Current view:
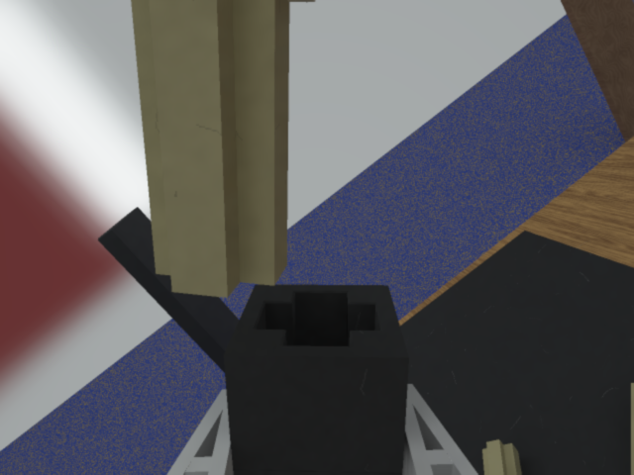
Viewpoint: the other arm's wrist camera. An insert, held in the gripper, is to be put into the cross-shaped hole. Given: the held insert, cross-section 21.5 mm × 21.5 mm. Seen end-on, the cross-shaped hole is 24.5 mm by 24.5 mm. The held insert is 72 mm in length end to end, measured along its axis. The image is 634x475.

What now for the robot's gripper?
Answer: Tilt the insert's rear end 2.0° left and 2.2° to the far side, pivoting on its tip. Turn it 7.1° counterclockwise, as seen from its rear end. Shift the insert 18 mm right and 6 mm to the far side. Then slide it straight in.
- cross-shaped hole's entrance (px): x=318, y=314
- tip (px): x=223, y=269
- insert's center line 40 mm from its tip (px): x=214, y=29
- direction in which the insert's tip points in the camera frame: [-0.03, 0.95, 0.32]
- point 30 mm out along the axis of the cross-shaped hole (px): x=317, y=170
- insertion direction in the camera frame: [0.01, 0.96, 0.29]
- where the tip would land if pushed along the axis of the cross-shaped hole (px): x=228, y=334
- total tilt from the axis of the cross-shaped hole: 3.0°
